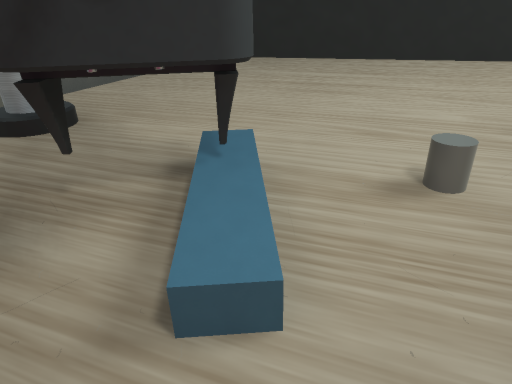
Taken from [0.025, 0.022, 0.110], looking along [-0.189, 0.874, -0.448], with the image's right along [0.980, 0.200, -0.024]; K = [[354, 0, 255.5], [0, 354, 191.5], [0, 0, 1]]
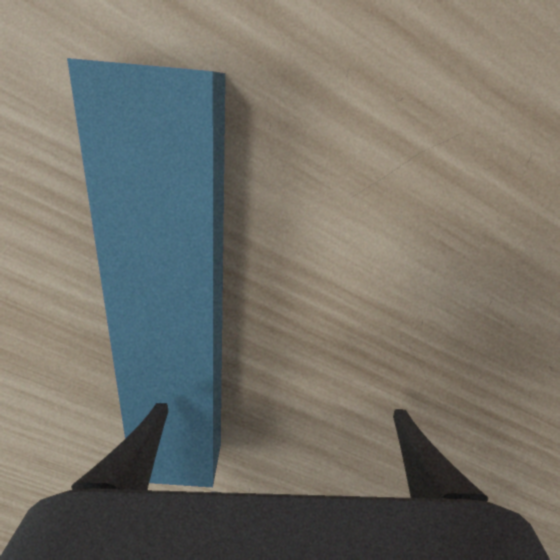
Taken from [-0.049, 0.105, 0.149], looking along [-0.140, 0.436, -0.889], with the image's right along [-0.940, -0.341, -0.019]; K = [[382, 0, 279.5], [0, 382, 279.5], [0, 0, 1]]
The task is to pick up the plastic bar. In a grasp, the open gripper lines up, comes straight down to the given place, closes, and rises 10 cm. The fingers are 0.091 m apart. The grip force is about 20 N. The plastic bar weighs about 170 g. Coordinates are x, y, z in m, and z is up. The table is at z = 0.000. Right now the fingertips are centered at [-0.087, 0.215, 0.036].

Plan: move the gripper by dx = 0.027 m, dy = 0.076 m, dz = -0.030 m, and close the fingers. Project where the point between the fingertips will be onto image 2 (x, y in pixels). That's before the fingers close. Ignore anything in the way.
[188, 450]

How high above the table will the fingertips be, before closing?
0.006 m

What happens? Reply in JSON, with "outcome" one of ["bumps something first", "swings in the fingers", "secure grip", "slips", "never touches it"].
{"outcome": "secure grip"}
